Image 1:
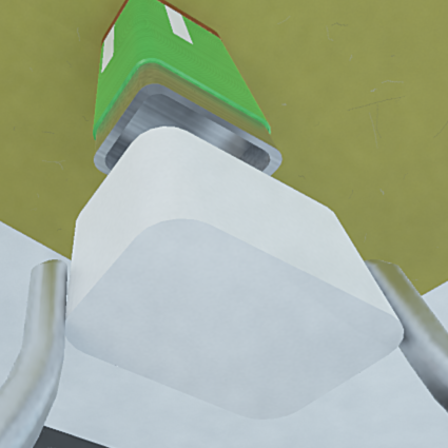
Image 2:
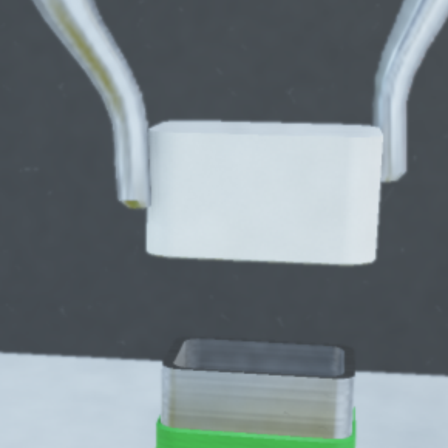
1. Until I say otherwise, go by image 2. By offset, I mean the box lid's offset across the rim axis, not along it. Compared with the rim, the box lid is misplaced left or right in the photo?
Left

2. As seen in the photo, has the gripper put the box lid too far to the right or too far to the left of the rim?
It has put it too far to the left.

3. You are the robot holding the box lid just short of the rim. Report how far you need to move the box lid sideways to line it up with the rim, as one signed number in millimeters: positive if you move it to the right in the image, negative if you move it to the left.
+0.7 mm
